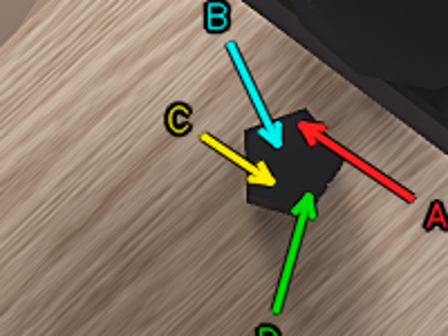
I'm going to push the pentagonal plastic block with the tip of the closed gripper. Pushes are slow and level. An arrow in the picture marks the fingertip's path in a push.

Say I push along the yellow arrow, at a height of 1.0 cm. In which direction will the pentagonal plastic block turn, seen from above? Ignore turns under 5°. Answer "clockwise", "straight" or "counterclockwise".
counterclockwise

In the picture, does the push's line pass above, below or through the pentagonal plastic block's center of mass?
Below it

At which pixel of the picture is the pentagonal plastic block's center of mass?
(289, 165)

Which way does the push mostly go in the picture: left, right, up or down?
right

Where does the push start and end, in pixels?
From (204, 136) to (270, 181)
